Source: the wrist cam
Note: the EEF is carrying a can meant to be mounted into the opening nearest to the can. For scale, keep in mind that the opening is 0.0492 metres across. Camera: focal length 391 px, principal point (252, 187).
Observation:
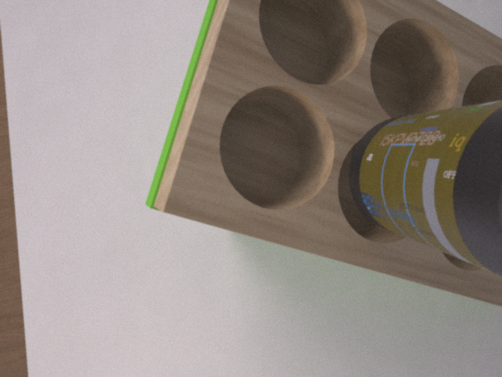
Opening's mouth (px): (386, 187)
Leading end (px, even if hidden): (400, 173)
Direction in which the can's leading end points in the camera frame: [-0.15, -0.10, 0.98]
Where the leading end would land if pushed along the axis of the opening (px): (383, 174)
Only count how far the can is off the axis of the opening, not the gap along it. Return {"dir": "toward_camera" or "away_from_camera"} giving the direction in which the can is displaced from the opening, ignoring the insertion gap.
{"dir": "toward_camera"}
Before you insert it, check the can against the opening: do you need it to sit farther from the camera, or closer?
Farther
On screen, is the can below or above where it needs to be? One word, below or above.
above
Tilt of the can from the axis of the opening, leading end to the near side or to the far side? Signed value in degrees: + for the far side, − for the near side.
10
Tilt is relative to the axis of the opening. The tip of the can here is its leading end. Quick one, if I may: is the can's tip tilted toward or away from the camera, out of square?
Away
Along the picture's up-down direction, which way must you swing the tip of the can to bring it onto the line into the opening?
Downward
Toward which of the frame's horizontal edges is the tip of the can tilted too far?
Toward the top edge
